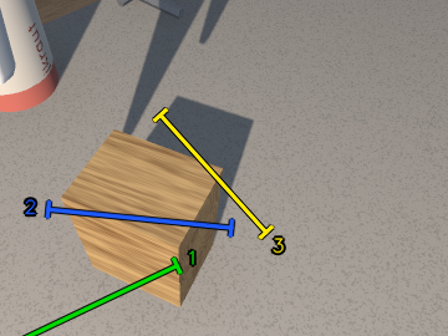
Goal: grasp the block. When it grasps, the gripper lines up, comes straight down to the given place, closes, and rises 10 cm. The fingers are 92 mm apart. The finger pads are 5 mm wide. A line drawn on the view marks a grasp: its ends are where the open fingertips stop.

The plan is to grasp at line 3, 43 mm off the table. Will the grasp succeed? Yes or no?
No
